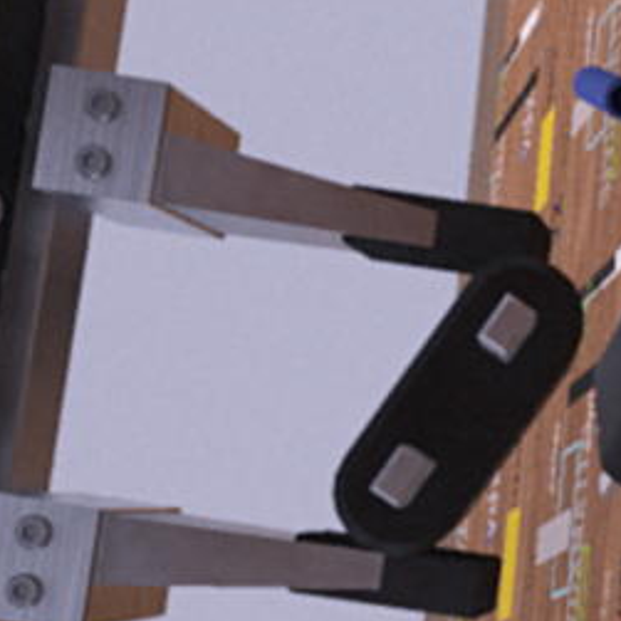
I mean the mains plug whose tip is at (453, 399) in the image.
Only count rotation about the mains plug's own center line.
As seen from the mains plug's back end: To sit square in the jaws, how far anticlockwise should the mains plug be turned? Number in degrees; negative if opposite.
-26
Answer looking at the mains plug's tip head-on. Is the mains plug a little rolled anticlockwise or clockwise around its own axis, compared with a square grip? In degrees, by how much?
26 degrees clockwise
